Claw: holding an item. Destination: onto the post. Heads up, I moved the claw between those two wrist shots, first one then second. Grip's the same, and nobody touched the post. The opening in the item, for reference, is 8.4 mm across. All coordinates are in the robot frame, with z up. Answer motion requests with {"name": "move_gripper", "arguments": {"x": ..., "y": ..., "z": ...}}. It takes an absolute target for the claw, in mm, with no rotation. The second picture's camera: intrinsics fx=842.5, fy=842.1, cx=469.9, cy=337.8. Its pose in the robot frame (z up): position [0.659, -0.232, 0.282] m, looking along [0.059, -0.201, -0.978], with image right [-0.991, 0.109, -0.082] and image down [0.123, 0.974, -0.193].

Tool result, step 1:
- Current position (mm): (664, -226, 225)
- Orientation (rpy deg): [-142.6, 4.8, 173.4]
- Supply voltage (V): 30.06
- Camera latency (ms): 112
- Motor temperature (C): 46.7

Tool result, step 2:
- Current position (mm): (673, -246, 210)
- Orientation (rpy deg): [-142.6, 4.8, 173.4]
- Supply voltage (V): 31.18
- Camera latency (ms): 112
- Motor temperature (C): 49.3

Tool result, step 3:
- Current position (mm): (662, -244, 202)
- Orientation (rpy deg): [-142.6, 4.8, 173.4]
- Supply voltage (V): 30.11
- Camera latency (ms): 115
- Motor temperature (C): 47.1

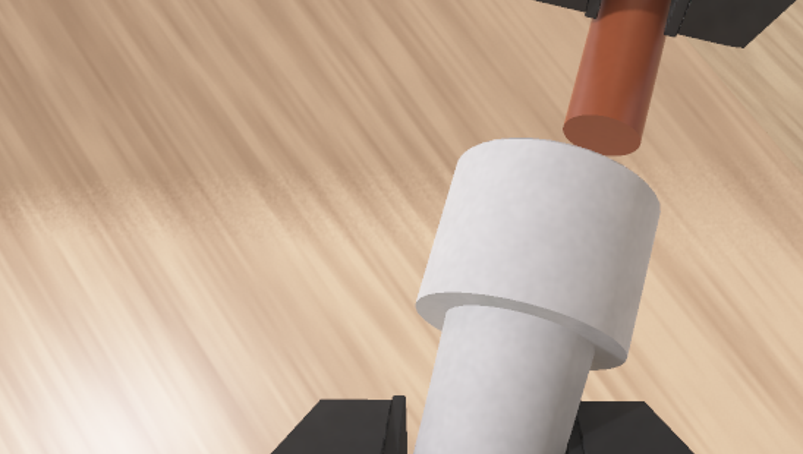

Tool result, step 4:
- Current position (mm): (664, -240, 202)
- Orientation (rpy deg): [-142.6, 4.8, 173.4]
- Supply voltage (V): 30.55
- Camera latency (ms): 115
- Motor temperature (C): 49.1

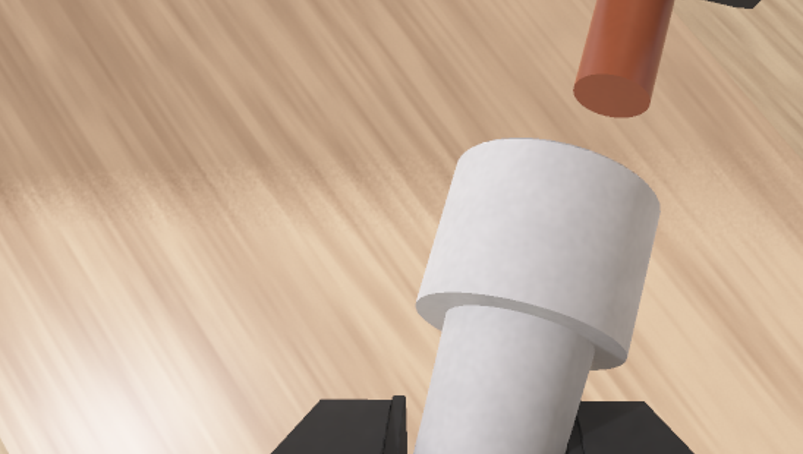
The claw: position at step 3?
(662, -244, 202)
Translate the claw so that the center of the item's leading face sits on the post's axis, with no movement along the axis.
{"name": "move_gripper", "arguments": {"x": 662, "y": -239, "z": 199}}
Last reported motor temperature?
49.1 C
